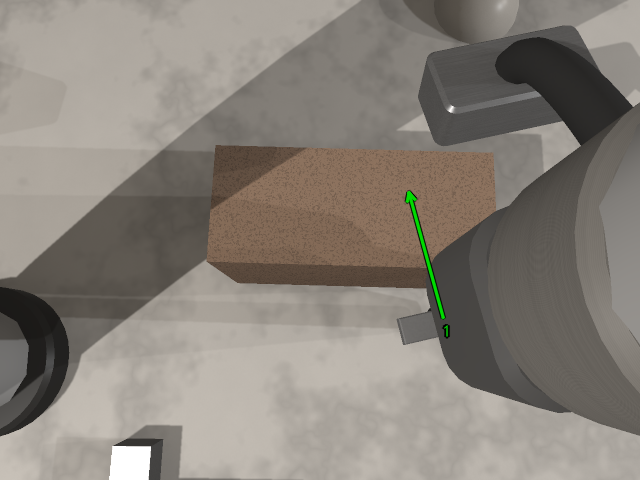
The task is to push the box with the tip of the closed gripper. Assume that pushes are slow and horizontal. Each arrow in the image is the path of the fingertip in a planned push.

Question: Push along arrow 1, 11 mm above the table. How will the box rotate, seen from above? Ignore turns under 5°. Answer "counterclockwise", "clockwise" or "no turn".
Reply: counterclockwise
